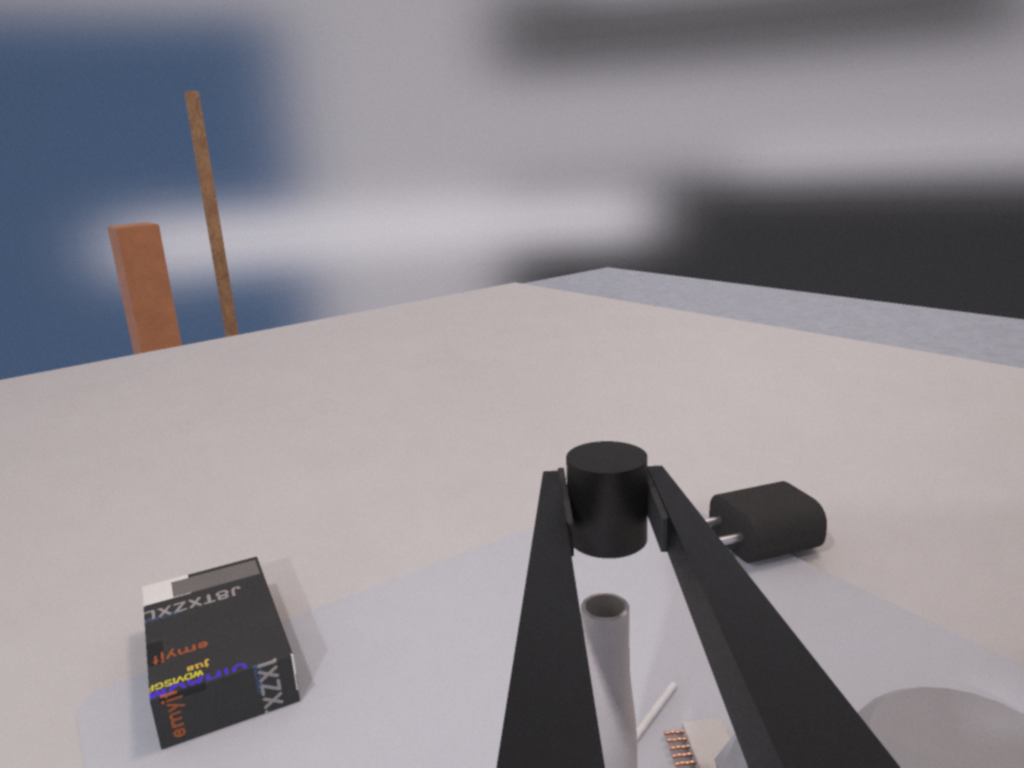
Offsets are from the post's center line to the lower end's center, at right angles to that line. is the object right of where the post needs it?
yes
